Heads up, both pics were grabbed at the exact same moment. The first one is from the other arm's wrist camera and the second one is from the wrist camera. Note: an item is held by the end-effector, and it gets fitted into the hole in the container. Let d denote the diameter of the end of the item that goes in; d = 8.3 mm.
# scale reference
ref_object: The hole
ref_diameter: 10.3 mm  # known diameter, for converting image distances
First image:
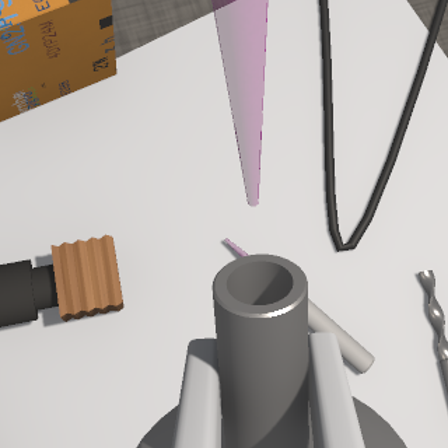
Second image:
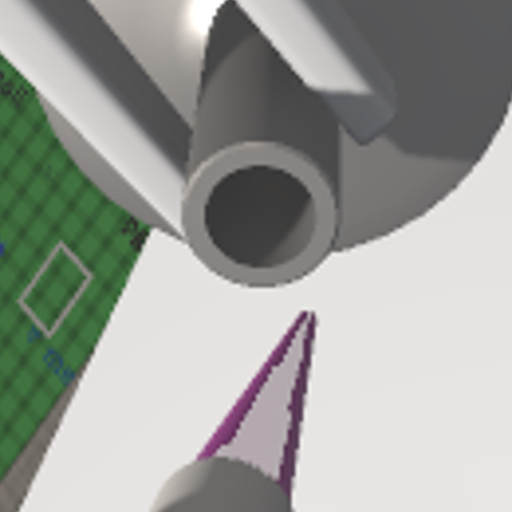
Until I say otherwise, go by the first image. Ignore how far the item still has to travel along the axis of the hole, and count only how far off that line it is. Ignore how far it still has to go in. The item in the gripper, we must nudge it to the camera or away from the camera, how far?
To the camera, 6.7 mm.
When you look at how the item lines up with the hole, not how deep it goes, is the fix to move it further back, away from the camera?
No
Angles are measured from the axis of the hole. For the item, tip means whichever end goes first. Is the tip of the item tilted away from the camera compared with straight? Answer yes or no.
yes
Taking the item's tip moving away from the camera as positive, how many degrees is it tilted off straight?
12°
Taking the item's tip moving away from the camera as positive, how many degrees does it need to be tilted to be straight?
-12°
